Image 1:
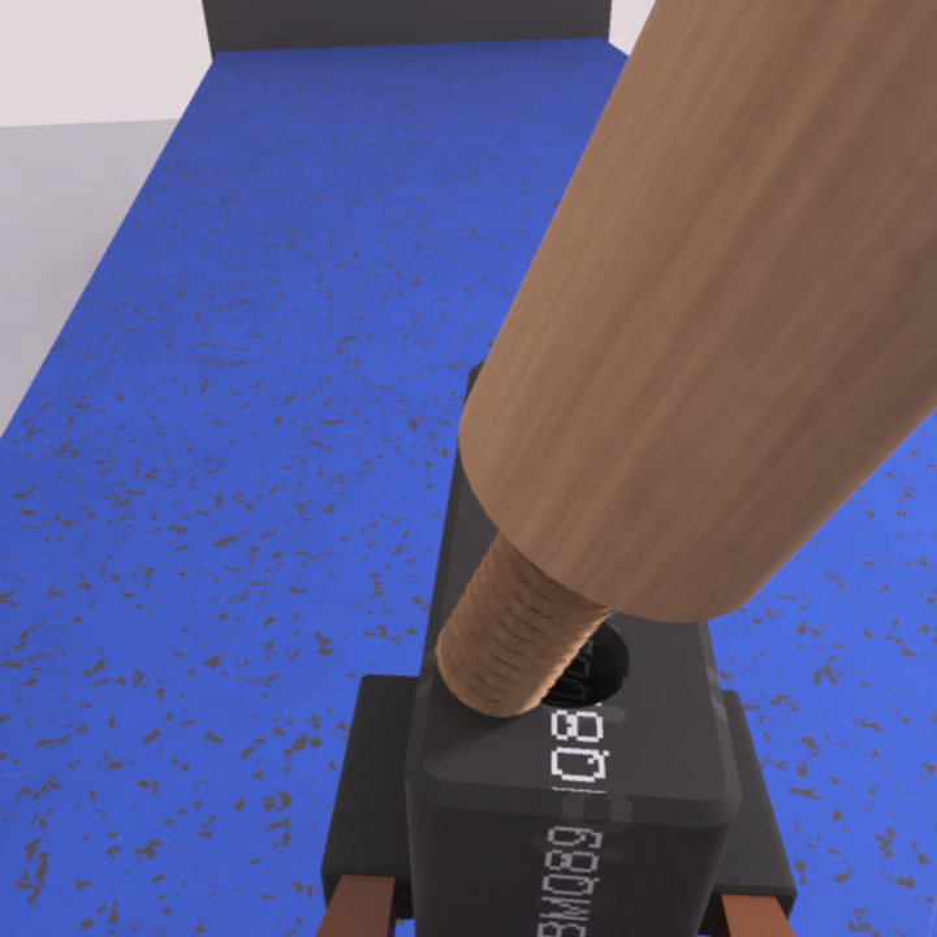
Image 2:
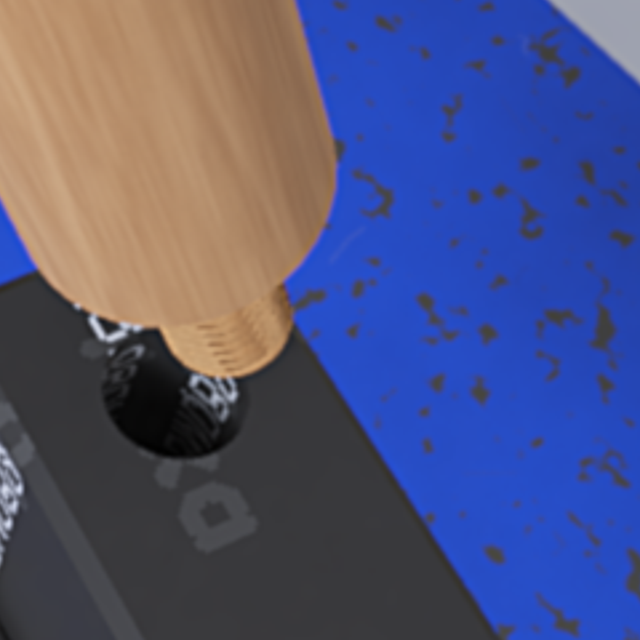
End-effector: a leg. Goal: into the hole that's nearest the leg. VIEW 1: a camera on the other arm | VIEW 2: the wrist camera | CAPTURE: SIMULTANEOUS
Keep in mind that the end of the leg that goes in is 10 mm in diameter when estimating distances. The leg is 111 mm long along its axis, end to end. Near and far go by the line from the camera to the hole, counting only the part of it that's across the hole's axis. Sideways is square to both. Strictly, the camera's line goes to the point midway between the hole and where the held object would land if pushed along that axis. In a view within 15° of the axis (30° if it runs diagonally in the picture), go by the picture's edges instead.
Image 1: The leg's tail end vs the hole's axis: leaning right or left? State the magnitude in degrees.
Right, 20°
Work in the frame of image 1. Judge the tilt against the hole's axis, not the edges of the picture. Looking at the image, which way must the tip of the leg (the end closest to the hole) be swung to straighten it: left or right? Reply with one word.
right
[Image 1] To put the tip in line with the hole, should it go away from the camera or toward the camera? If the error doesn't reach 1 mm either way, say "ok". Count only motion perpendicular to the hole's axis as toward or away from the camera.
Away
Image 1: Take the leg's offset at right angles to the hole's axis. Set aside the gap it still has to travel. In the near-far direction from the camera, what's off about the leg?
It's too near the camera.
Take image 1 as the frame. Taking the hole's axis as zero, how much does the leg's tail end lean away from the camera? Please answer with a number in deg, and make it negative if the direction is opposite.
-7
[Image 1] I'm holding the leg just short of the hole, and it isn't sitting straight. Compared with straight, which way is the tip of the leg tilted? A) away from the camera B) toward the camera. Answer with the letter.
A
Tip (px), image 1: (491, 663)
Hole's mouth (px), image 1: (563, 655)
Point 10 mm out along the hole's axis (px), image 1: (573, 568)
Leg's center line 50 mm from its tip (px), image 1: (908, 55)
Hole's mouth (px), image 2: (175, 392)
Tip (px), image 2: (228, 319)
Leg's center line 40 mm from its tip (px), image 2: (121, 51)
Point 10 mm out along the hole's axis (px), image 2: (201, 330)
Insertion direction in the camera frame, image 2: [-0.05, 0.51, 0.86]
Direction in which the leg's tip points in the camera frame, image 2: [0.32, 0.45, 0.84]
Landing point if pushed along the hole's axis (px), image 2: (223, 330)
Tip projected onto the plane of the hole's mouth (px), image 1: (490, 678)
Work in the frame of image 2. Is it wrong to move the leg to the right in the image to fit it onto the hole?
Yes
